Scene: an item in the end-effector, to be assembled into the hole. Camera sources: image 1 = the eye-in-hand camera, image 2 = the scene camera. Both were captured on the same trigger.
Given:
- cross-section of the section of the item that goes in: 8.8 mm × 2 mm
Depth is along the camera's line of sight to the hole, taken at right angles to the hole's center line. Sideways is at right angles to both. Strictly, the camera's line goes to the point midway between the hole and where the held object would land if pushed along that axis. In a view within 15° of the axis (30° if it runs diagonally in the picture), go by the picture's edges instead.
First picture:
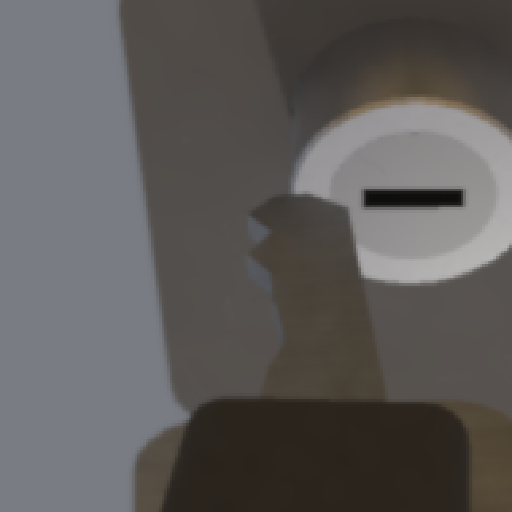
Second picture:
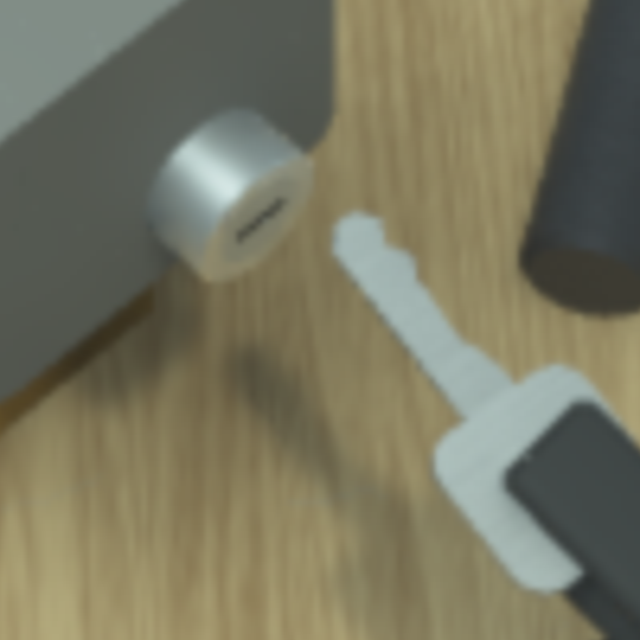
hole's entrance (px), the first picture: (413, 198)
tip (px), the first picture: (292, 204)
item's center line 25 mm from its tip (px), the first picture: (317, 367)
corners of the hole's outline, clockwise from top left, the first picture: (361, 188), (465, 187), (464, 207), (362, 208)
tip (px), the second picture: (344, 220)
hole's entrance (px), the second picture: (259, 220)
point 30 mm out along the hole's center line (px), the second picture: (414, 357)
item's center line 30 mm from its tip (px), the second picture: (478, 391)
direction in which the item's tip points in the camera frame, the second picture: [-0.60, -0.76, 0.25]
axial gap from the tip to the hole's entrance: 5.9 mm
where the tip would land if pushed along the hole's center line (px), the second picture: (314, 194)
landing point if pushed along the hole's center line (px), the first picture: (293, 158)
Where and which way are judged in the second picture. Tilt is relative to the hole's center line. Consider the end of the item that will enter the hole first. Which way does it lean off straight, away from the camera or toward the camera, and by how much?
Toward the camera, 11.2°
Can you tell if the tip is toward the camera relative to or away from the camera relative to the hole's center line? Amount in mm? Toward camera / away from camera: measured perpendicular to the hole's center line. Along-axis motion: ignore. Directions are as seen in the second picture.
away, 8.4 mm
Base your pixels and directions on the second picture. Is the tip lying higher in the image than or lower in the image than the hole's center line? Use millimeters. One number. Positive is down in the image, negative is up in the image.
-7.6
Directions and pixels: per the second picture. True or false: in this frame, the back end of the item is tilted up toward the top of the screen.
False
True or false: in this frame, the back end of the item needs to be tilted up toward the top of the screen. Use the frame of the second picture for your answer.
True
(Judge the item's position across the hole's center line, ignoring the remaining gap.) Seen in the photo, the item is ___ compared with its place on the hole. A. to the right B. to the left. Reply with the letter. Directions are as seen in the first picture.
B
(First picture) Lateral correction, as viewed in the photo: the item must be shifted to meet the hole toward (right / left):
Right
